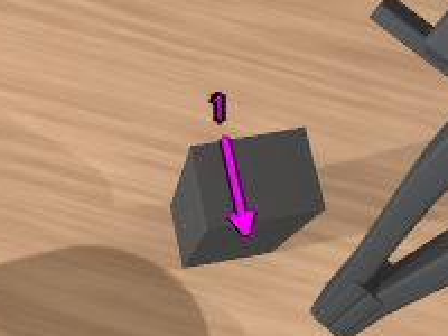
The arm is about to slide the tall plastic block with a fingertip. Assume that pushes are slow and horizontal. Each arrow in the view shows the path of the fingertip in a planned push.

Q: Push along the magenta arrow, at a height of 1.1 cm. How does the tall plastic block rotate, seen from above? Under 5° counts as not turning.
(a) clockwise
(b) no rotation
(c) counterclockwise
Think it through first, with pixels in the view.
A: The push goes from [225, 140] to [245, 232].
In the view, it goes mostly down.
The center of mass is at [236, 206]. Projected to the push's height, it's at [223, 224].
The push's line passes right of the center of mass.
Pushing down, right of the center of mass, turns it clockwise.
Answer: a
